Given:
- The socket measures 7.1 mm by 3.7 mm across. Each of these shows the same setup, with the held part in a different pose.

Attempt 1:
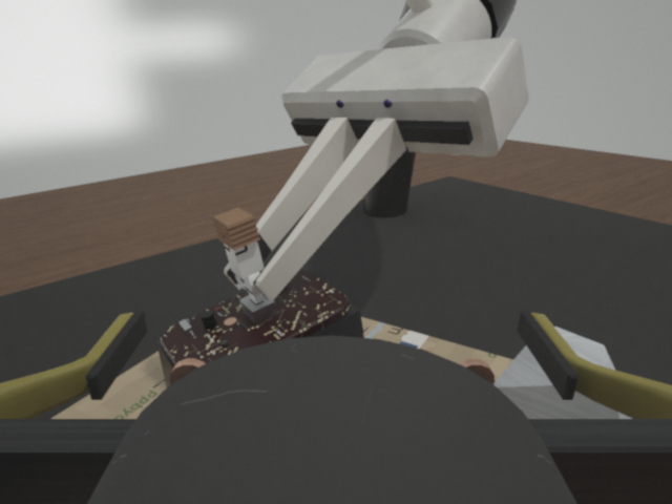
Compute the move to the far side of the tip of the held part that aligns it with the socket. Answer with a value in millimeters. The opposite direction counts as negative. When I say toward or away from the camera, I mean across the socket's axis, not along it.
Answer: 0
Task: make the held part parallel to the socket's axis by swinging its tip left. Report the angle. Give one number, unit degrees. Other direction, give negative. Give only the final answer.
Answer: 0
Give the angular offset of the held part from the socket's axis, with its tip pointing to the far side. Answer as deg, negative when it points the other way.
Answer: 0
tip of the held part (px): (256, 300)

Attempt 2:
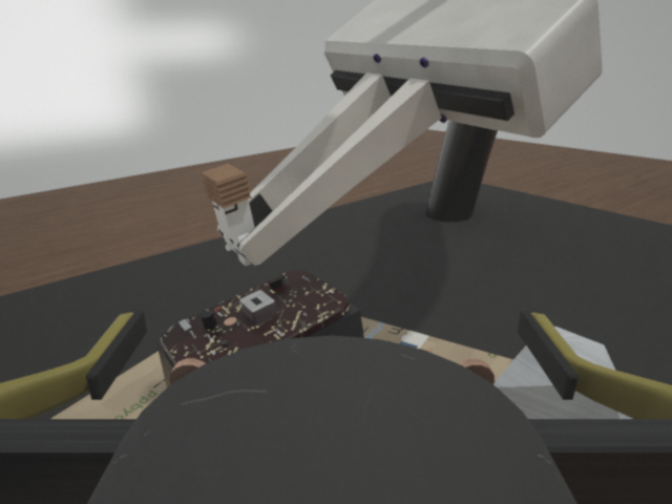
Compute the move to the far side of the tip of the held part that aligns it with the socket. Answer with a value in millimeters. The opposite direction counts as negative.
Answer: 0
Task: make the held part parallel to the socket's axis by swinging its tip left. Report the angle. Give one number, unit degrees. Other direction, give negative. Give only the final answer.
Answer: -1
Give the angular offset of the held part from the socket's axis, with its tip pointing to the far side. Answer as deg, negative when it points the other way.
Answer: 4
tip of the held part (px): (246, 262)

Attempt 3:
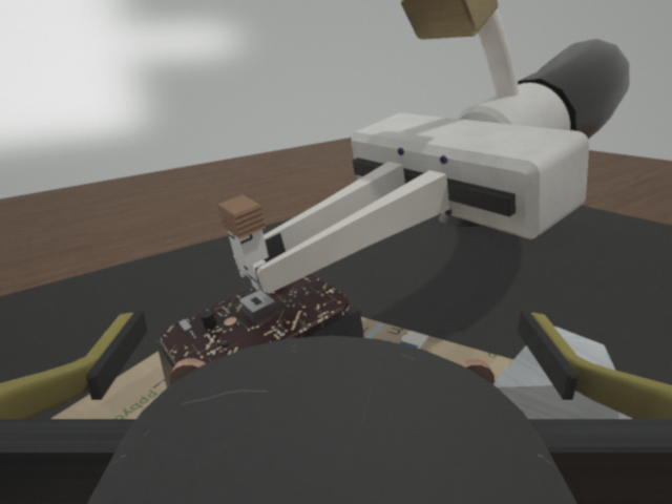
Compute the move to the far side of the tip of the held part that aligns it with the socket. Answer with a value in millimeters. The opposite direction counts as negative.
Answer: -3
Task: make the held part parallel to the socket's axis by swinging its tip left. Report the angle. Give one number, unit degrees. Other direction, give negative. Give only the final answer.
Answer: -1
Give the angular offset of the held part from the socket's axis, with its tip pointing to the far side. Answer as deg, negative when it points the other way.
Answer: 4
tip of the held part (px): (258, 287)
